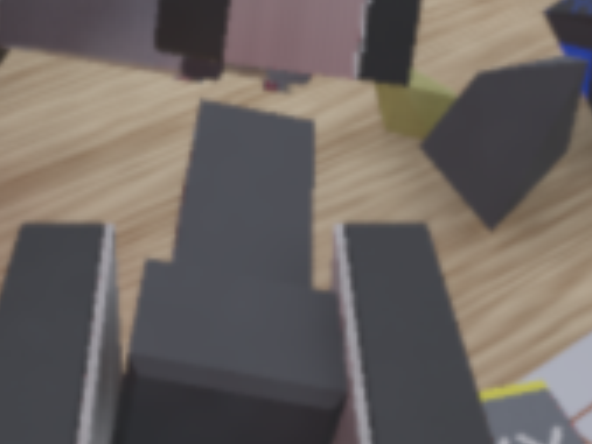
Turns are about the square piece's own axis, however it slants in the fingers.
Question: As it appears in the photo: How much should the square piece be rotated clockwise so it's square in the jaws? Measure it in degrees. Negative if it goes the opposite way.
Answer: -10
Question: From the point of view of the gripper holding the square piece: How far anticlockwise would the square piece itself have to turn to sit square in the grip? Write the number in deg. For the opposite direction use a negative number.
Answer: +10
